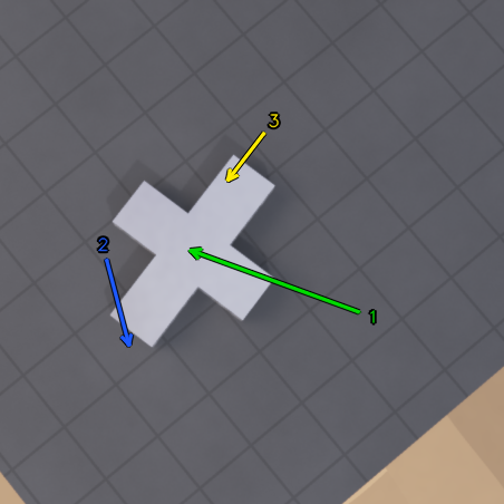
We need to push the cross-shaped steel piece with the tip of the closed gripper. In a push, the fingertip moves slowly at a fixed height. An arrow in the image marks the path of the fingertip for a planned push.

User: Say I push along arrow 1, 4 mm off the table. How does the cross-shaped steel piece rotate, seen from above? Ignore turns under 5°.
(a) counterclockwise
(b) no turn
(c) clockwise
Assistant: b

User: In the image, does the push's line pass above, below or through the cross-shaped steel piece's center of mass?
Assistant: Through it
